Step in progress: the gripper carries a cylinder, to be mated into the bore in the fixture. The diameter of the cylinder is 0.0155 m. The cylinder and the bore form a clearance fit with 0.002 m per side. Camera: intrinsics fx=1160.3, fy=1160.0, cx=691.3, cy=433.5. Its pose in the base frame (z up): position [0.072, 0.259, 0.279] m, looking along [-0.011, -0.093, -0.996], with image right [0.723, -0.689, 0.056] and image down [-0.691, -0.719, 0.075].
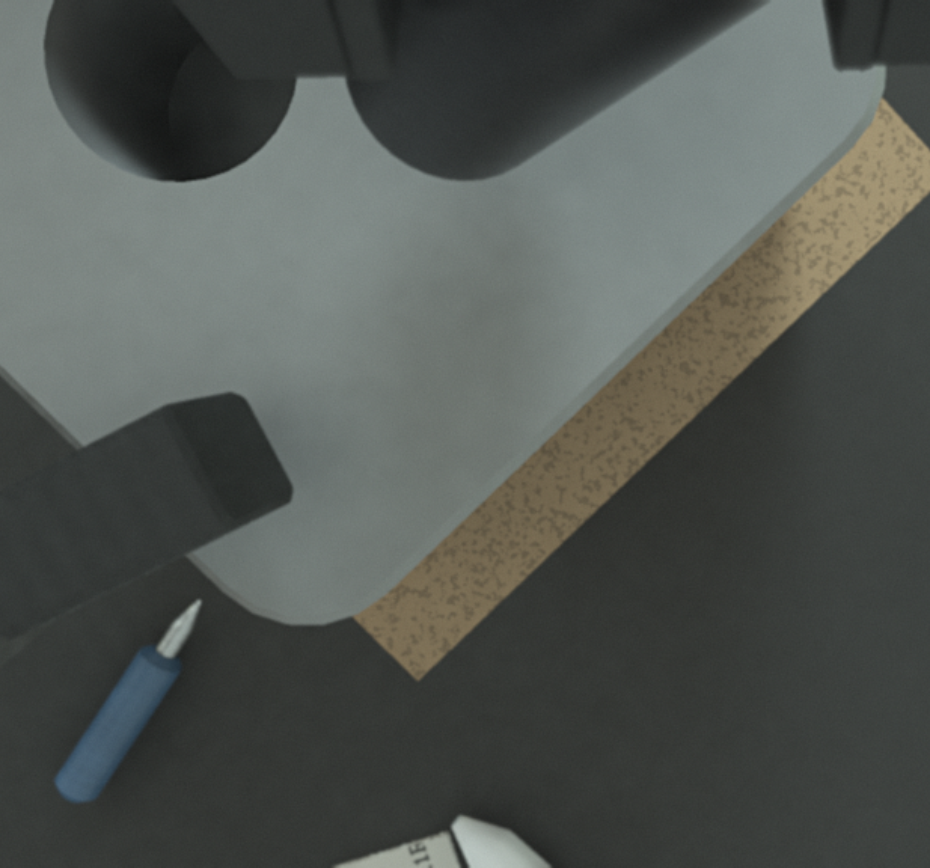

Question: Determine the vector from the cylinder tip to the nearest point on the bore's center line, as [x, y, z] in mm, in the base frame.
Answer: [-14.8, 18.7, 0.0]

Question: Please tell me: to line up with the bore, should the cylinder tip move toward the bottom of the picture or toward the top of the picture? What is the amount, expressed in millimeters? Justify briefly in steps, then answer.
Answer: Tip at (456, 70), bore at (171, 56)
Gap along the axis ≈ 10.8 mm
Pushed straight in, it lands at (476, 102)
Its miss has a component of 42.4 px toward the bottom of the picture
Scale that way ≈ 12.9 px/mm
Offset = 42.4 / 12.9 = 3.3 mm
Final answer: 3.3 mm up

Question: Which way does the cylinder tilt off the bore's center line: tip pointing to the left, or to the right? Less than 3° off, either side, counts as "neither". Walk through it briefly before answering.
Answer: Tip at (456, 70)
10 mm back along its center line: (491, 30)
If it were straight, that would be at (433, 32)
The difference has a component of 57.4 px to the right
At about 16.22 px/mm, that's 57.4 / 16.22 = 3.5 mm
Its back end leans asin(3.5 / 10) = 20° that way, so its tip points to the left
Final answer: left

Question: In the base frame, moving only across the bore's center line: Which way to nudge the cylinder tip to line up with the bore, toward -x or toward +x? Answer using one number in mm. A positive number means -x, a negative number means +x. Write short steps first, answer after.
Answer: Move to the right ≈ -23.6 mm, along [0.72, -0.69, 0.00]
Move toward the bottom of the picture ≈ -3.3 mm, along [-0.69, -0.72, 0.00]
x: -23.6 × 0.72 + -3.3 × -0.69 = -14.7 mm
Final answer: 14.7

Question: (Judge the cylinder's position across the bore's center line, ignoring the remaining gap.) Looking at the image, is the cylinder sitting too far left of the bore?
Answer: No

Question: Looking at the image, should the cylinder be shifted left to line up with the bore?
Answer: Yes

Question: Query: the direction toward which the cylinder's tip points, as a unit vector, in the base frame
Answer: [-0.28, 0.22, -0.93]

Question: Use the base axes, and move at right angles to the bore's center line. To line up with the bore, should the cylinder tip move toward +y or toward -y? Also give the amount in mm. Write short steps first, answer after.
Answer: Move to the right ≈ -23.6 mm, along [0.72, -0.69, 0.00]
Move toward the bottom of the picture ≈ -3.3 mm, along [-0.69, -0.72, 0.00]
y: -23.6 × -0.69 + -3.3 × -0.72 = 18.7 mm
Final answer: 18.7 mm +y

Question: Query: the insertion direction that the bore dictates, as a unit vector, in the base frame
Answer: [0.00, 0.00, -1.00]
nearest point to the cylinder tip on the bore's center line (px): (110, 17)
